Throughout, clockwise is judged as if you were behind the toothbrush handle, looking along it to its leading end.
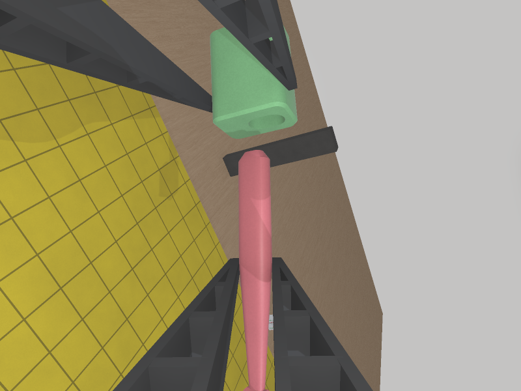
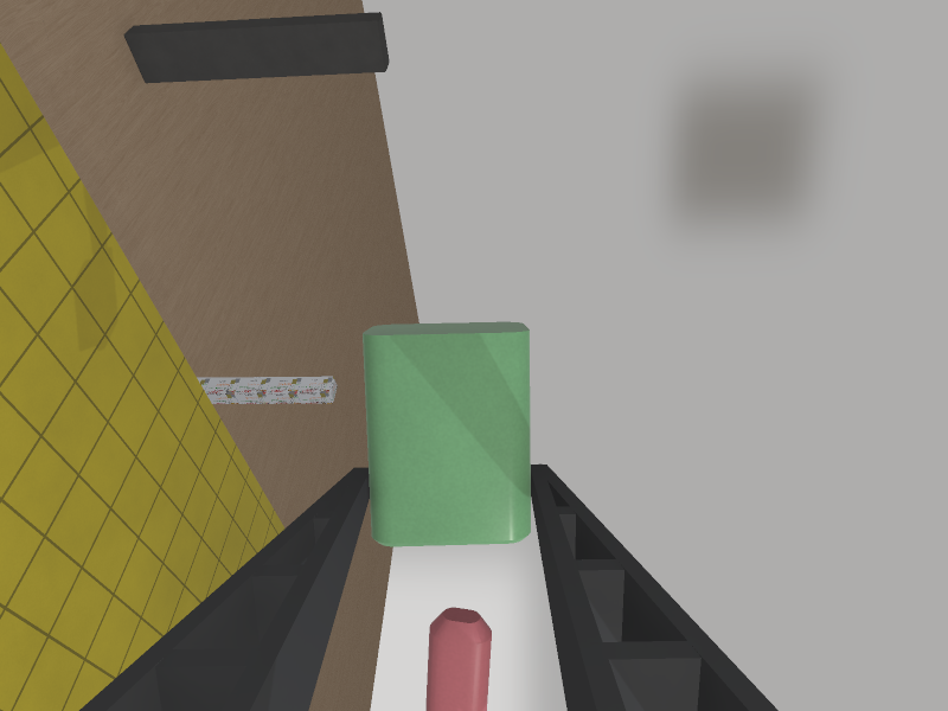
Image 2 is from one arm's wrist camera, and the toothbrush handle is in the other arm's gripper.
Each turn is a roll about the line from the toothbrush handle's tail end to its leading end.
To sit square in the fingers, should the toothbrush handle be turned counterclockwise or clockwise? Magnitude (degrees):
clockwise, 31°
